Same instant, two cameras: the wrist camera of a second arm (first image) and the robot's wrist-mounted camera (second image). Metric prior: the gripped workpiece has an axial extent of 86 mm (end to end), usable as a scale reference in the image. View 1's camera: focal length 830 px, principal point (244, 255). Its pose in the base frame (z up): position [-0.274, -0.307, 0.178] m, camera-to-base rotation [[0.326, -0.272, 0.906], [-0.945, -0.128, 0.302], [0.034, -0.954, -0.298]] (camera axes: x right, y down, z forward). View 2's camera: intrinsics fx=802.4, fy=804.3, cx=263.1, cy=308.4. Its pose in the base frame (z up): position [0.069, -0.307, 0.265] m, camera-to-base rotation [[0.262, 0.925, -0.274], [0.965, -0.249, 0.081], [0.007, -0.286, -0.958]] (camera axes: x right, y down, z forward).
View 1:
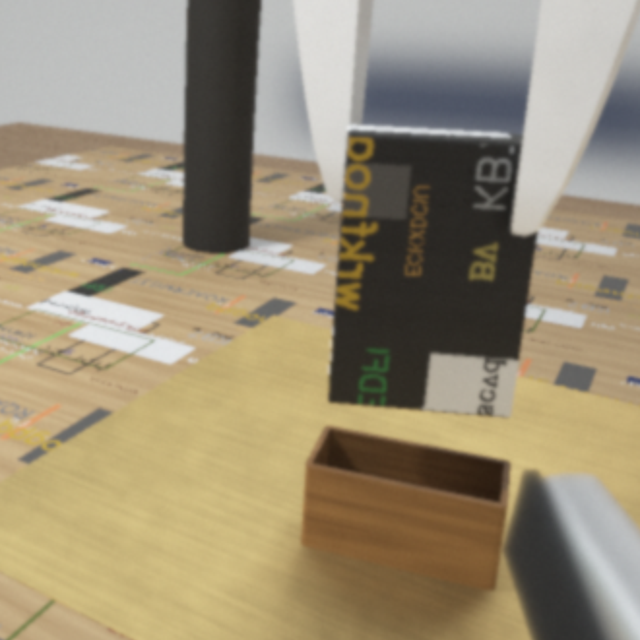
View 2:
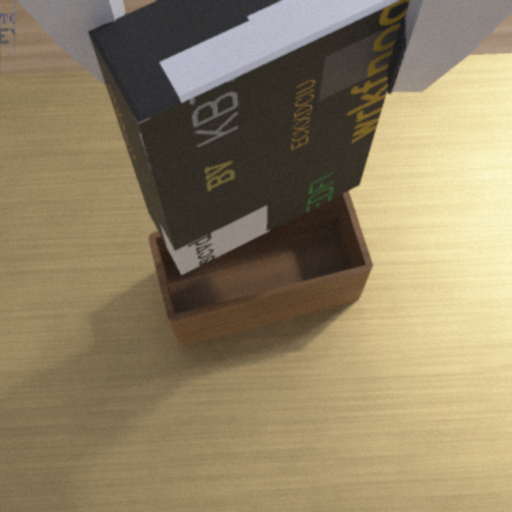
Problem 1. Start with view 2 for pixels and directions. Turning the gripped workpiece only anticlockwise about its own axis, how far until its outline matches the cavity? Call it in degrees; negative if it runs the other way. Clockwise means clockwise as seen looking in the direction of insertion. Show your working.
Across its tip, its midline runs from (167, 243) to (338, 158)
Matched to the cavity, that would run from (160, 223) to (347, 177)
So it's rolled about 13° anticlockwise
Final answer: -13
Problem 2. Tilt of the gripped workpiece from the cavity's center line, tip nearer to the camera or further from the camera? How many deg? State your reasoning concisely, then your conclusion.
If it were straight, the gripped workpiece would be seen about 24° from end-on
It's seen about 24° from end-on
Its upper end leans 24 - 24 = 0°
Final answer: 0°
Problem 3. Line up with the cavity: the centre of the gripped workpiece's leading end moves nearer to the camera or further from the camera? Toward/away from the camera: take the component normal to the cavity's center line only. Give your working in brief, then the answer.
View 2: tip at (254, 200), cavity at (260, 251)
View 1: tip at (415, 397), cavity at (409, 463)
Let g be the gap along the axis, d the offset away from view 2's camera, and s the offset to the right in view 2
s ≈ -1.6 mm
In view 2 it looks 14.5 mm out along the axis: 0.35 g + 0.94 d + 0.01 s = 14.5
In view 1 it looks 21.1 mm out along the axis: 0.86 g - 0.47 d + 0.17 s = 21.1
Solving: g = 27.7 mm, d = 5.1 mm
Final answer: nearer
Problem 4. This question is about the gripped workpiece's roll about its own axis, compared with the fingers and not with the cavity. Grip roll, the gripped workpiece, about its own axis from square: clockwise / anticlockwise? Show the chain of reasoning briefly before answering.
Across its tip, its midline runs from (167, 243) to (338, 158)
Square in the fingers, that would run from (157, 198) to (351, 202)
So it's rolled about 29° anticlockwise
Final answer: anticlockwise
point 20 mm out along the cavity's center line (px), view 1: (414, 410)
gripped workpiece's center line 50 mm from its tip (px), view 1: (431, 250)
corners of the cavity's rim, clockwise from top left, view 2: (155, 238), (342, 191), (366, 265), (174, 314)
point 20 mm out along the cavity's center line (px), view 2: (260, 227)
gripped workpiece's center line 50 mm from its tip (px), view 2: (254, 109)
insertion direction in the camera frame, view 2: [-0.01, 0.29, 0.96]
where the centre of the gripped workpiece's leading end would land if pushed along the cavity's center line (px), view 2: (255, 236)
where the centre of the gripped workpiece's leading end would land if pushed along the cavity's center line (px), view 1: (407, 471)
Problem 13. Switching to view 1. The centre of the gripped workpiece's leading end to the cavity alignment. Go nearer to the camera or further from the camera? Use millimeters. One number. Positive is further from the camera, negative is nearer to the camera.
+5.4
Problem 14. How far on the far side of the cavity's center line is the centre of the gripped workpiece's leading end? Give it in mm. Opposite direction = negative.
-5.4
